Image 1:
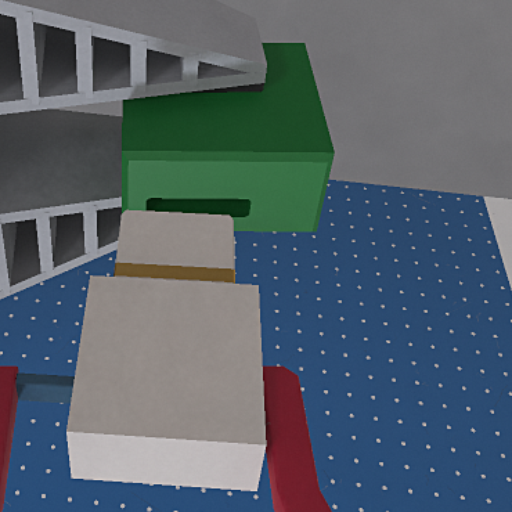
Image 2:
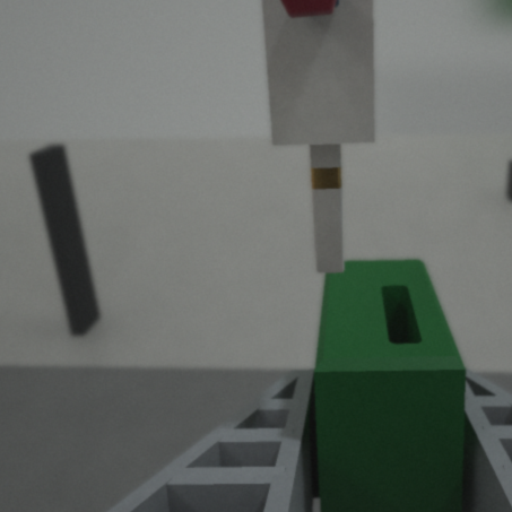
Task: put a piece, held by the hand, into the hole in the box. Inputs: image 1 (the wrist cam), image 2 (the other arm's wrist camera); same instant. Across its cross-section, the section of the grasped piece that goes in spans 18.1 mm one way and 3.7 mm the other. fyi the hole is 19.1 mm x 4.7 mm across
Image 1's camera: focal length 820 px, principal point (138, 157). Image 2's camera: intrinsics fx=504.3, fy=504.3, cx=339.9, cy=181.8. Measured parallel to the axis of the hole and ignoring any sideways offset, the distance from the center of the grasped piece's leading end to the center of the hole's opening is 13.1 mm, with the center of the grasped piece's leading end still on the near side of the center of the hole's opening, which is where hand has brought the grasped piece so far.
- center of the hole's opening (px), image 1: (198, 207)
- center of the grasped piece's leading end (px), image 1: (177, 220)
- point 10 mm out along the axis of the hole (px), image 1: (201, 248)
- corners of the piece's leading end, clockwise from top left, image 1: (124, 209), (231, 215), (229, 230), (124, 224)
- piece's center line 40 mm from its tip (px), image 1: (165, 447)
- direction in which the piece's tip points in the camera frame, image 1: [0.07, -0.66, 0.75]
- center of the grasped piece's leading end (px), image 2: (331, 244)
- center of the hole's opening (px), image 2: (399, 311)
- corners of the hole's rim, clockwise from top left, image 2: (380, 285), (407, 285), (422, 343), (389, 344)
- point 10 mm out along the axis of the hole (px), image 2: (399, 251)
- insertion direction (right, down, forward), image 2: [0.03, 0.97, 0.23]
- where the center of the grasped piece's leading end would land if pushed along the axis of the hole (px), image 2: (333, 327)
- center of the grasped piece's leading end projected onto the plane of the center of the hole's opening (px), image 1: (174, 166)
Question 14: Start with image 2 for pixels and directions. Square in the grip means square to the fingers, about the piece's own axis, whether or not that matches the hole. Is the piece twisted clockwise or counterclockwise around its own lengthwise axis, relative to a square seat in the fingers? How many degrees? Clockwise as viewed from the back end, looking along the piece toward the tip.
0°
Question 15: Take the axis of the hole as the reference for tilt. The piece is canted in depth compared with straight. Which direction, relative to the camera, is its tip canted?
Away from the camera
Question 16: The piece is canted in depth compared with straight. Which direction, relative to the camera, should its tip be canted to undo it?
Toward the camera
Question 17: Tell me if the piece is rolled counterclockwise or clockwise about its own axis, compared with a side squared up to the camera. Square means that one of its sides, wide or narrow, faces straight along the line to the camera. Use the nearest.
clockwise
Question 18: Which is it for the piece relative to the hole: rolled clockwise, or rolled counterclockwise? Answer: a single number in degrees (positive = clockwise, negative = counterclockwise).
-1
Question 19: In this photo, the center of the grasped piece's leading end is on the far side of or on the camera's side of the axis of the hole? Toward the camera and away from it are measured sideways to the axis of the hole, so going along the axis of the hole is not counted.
camera's side
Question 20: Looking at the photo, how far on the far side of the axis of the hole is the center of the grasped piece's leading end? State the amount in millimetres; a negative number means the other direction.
-5
